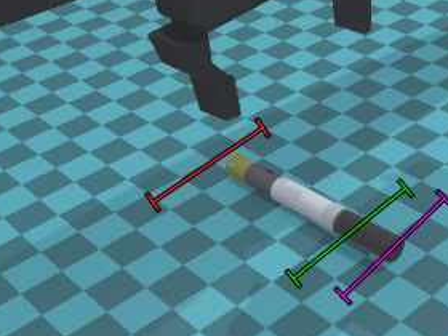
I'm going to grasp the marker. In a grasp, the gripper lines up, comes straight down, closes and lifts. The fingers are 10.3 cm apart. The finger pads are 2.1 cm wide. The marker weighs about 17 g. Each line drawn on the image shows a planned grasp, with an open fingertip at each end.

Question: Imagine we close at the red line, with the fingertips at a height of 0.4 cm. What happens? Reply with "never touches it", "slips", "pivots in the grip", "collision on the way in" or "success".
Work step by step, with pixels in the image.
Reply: Open fingertips: (152, 202) and (262, 127)
Way in: clear.
Between the pads: nothing. They close 0.9 cm to the side of it.
Answer: never touches it
